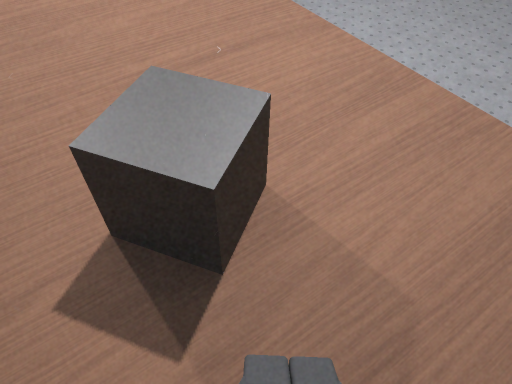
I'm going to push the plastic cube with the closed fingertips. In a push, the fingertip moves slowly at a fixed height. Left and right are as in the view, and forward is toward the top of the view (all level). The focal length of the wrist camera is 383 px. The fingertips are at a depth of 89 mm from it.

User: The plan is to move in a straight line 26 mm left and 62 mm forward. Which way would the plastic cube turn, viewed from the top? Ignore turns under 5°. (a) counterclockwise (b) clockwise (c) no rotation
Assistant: c
